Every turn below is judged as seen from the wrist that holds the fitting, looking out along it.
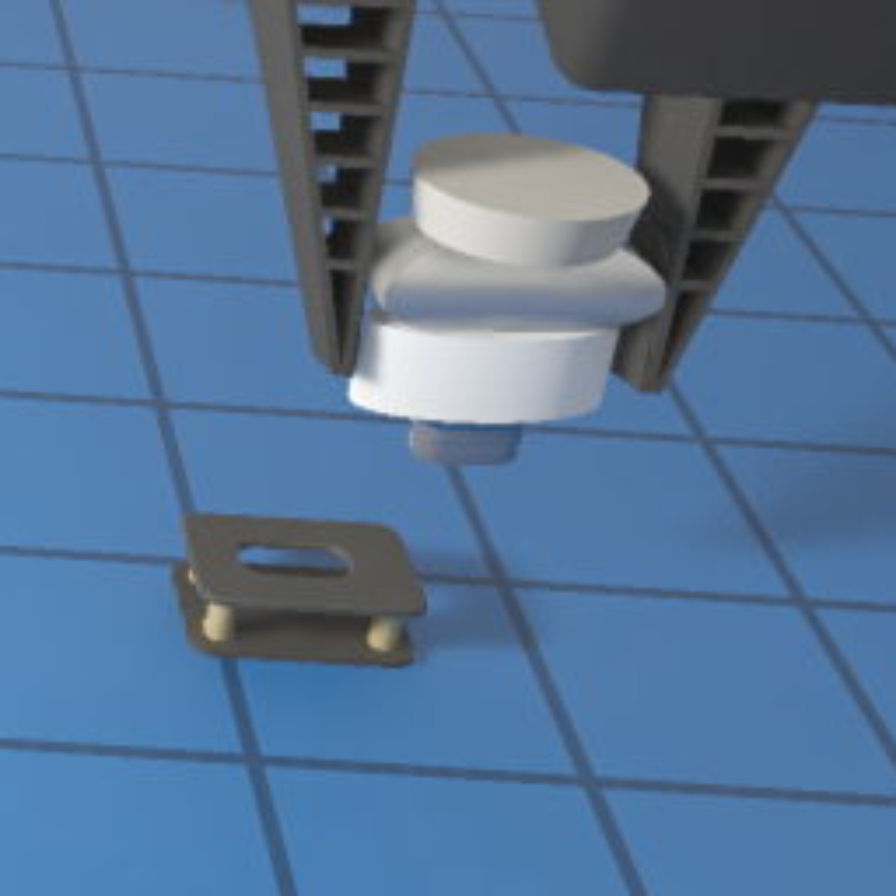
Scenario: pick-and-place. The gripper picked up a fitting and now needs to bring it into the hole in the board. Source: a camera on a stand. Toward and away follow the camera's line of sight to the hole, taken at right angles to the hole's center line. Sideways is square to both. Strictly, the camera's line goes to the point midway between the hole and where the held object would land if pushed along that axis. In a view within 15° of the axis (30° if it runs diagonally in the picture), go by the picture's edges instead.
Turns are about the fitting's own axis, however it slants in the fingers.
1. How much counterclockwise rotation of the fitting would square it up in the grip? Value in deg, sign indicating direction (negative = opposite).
-6
